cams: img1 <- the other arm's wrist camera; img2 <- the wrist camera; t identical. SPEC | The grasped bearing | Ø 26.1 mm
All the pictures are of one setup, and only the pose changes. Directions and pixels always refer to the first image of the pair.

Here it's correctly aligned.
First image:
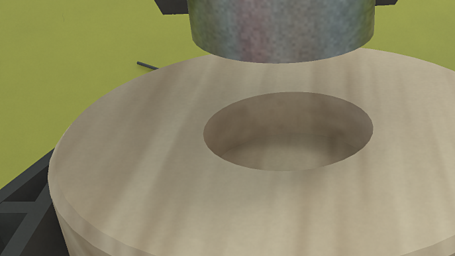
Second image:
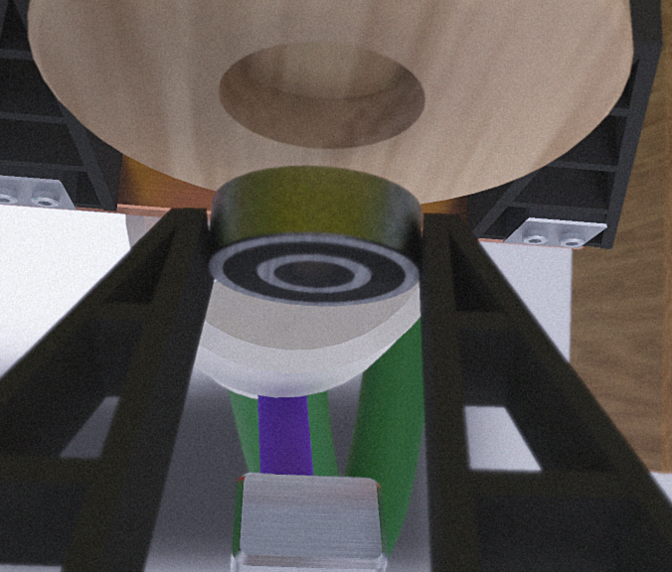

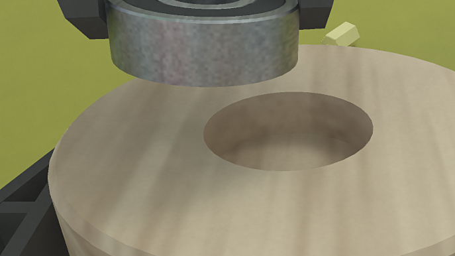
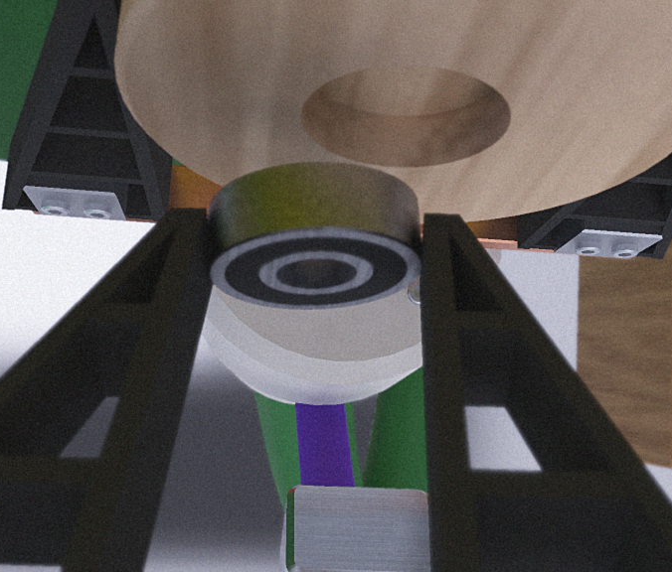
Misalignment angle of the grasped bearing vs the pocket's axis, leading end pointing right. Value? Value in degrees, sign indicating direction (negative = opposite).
-5
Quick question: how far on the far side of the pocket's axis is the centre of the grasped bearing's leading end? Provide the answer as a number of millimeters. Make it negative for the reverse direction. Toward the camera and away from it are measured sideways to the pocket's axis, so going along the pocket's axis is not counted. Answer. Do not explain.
0
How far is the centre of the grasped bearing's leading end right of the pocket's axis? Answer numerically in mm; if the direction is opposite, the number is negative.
-11
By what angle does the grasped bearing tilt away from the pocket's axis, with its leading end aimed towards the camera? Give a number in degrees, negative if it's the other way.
3
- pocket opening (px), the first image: (288, 126)
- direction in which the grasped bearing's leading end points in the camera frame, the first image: [-0.07, 0.86, 0.50]

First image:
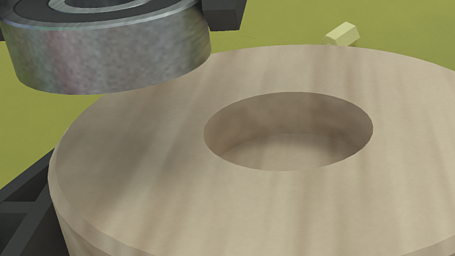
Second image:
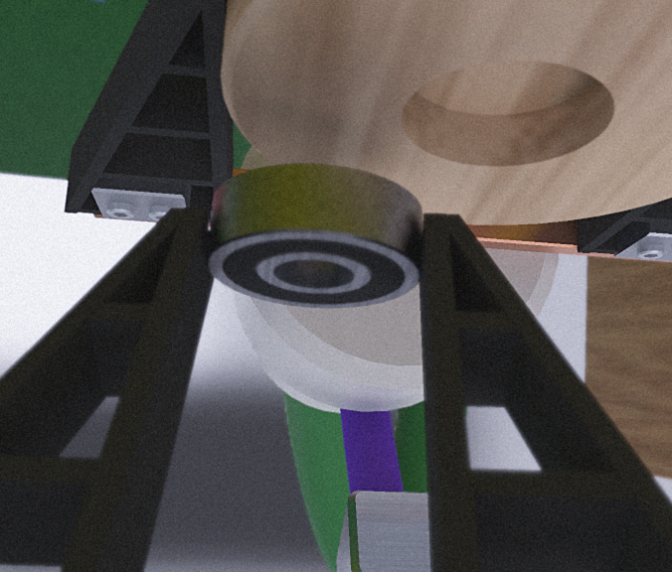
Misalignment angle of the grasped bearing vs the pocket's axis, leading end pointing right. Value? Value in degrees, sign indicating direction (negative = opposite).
1
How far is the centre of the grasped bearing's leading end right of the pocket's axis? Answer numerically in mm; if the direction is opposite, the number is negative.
-24
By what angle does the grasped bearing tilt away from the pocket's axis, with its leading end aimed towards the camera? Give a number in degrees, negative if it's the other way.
1
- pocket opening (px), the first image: (288, 126)
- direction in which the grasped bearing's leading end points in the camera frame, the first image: [0.02, 0.84, 0.54]

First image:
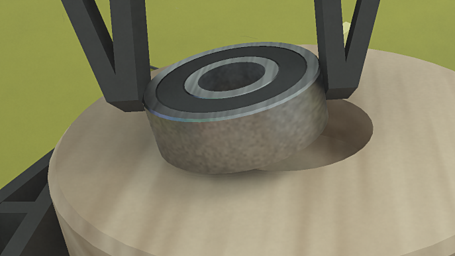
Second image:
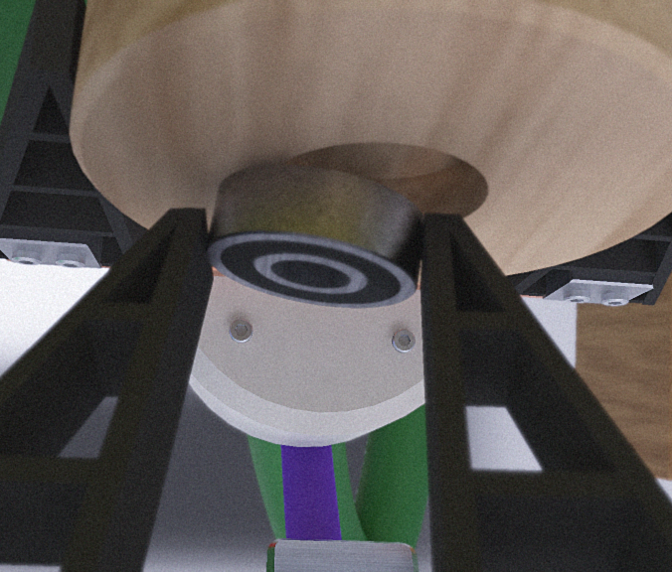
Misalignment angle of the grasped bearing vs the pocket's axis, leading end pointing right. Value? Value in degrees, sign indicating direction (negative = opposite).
7
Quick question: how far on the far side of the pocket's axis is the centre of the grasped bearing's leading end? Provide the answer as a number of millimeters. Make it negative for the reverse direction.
-2
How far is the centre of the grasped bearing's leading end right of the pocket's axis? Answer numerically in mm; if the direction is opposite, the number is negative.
-7
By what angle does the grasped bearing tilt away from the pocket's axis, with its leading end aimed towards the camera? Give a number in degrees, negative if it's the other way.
0
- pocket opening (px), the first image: (288, 126)
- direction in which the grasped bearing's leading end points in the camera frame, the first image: [0.12, 0.81, 0.57]

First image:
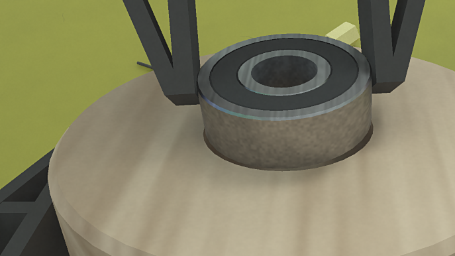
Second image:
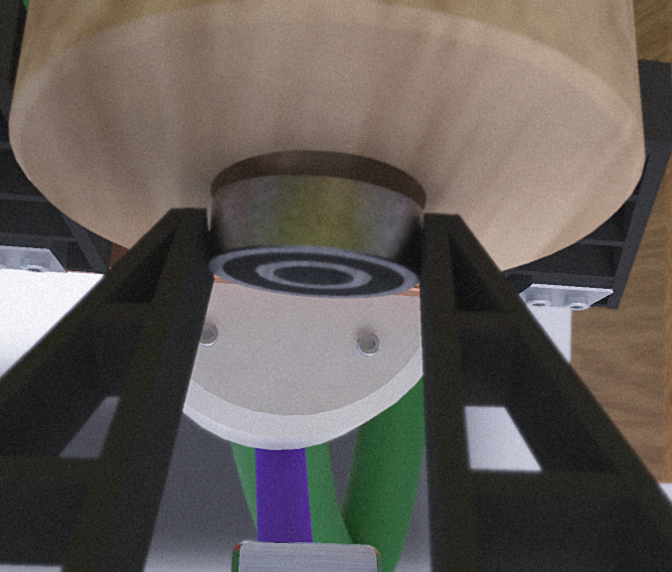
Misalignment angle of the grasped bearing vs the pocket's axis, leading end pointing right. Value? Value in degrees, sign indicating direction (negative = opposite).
2
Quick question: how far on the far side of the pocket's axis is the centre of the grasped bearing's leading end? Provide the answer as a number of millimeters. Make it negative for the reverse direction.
0
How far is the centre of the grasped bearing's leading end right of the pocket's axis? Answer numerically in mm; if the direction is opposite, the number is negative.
0
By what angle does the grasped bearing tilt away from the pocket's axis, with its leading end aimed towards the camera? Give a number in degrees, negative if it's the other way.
-6
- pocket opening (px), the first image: (288, 126)
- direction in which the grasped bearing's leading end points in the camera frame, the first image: [0.02, 0.77, 0.64]

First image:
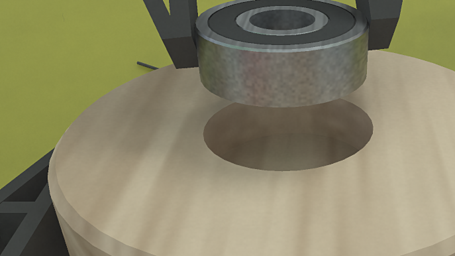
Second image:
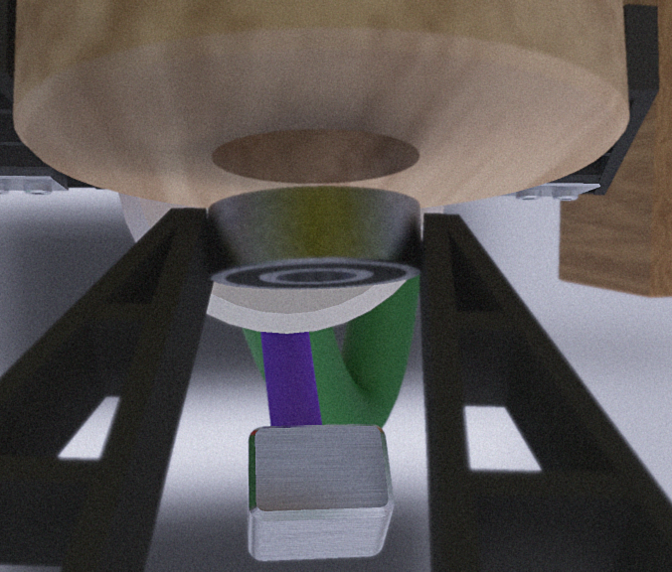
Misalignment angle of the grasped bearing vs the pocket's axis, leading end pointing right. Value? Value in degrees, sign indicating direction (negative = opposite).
-1
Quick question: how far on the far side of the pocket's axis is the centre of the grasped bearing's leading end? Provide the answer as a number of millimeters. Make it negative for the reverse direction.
4
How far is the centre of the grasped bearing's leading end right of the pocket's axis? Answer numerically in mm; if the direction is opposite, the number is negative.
0
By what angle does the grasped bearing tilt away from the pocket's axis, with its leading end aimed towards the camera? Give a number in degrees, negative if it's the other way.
0
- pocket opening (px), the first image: (288, 126)
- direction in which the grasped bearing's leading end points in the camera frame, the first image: [-0.02, 0.84, 0.55]
